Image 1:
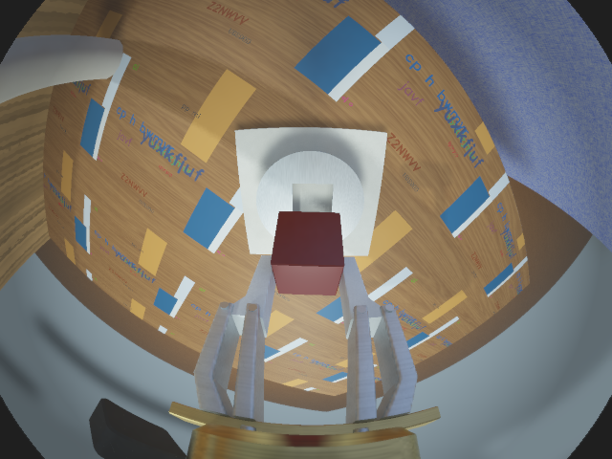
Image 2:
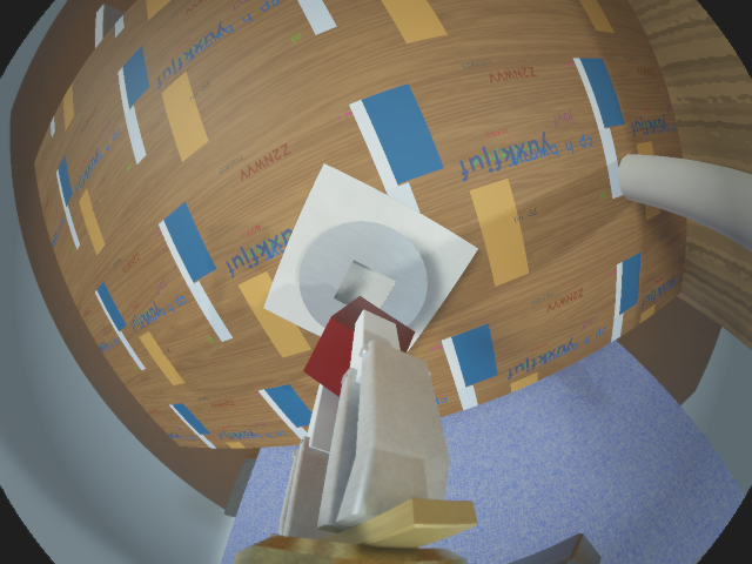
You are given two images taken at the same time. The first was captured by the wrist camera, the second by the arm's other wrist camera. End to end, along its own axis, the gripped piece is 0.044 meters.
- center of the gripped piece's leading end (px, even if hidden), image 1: (309, 230)
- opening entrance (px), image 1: (312, 202)
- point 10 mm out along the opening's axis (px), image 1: (312, 206)
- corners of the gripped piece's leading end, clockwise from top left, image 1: (280, 211), (338, 212), (333, 247), (284, 245)
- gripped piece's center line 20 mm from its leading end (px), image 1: (308, 252)
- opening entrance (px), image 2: (364, 290)
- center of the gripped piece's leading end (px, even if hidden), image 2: (372, 337)
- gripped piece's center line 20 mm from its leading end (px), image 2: (362, 350)
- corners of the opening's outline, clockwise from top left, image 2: (353, 259), (396, 281), (373, 318), (333, 298)
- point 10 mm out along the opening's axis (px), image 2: (363, 294)
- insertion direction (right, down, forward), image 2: [0.03, -0.37, 0.93]
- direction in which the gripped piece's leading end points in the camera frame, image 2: [0.29, -0.20, 0.94]
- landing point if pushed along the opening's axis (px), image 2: (375, 292)
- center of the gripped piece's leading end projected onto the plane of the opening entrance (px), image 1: (309, 194)
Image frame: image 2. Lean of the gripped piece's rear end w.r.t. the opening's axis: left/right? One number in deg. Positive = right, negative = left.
-16.4
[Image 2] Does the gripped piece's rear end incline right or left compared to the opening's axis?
left
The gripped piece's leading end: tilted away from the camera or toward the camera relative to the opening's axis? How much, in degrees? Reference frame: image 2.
7.8° away
